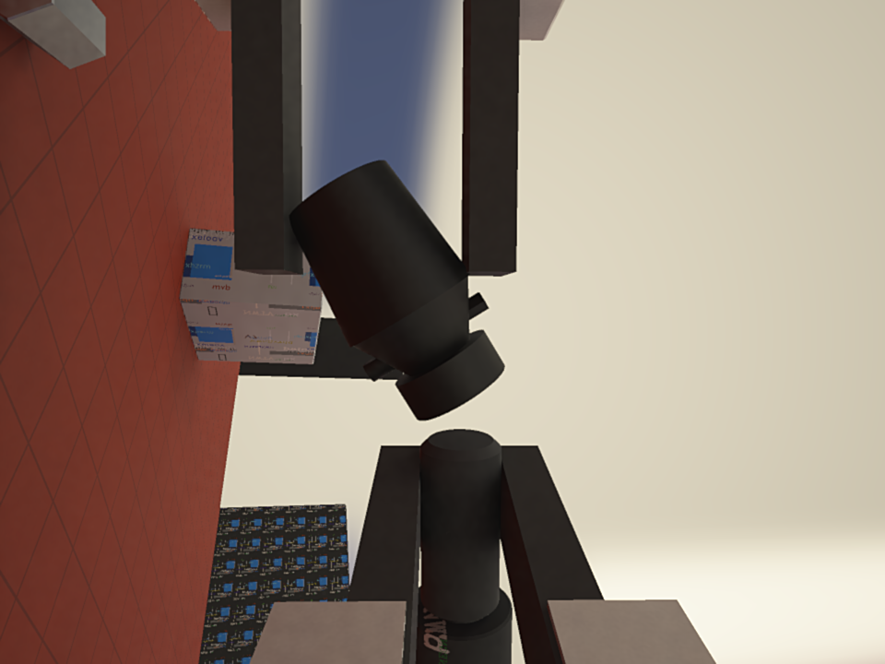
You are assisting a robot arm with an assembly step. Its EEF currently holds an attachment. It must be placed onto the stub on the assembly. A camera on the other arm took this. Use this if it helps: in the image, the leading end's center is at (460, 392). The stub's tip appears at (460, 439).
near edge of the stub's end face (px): (460, 450)
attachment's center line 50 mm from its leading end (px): (353, 216)
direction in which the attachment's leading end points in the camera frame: [0.52, 0.85, 0.11]
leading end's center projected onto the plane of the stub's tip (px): (460, 439)
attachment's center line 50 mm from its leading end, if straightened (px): (462, 185)
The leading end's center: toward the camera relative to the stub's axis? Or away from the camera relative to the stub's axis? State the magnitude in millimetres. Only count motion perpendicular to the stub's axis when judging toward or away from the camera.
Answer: toward, 0.2 mm
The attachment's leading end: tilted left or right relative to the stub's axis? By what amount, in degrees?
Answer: right, 31.2°
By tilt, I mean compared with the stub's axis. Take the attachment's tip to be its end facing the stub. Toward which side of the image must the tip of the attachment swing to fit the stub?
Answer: Left
